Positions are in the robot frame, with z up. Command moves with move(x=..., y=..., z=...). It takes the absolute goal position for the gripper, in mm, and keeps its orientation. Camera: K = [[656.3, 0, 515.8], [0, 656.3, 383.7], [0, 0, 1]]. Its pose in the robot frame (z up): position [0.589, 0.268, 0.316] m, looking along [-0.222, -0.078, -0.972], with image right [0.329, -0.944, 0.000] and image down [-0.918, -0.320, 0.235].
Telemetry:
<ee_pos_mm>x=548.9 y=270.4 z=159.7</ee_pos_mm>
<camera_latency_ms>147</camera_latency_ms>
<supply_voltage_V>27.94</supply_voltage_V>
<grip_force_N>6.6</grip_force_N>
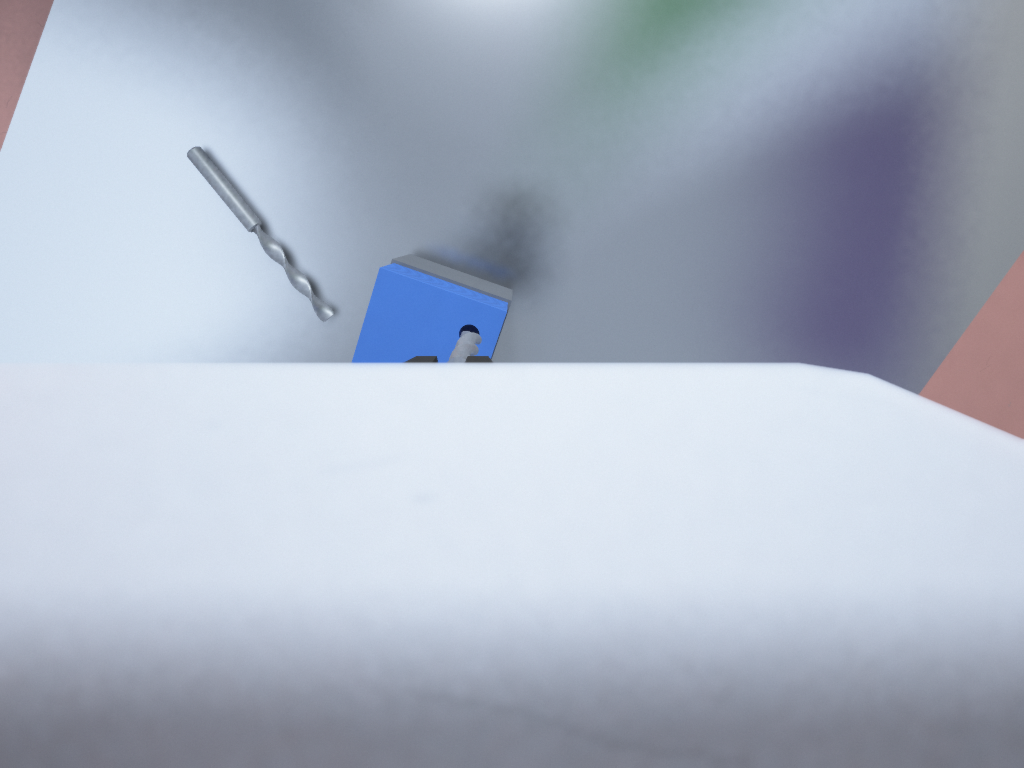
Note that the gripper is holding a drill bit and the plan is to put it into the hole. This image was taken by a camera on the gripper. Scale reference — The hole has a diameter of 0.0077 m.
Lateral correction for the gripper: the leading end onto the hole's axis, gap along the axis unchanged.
move(x=546.5, y=271.7, z=159.7)
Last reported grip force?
6.6 N
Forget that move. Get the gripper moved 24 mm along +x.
move(x=572.9, y=270.4, z=159.7)
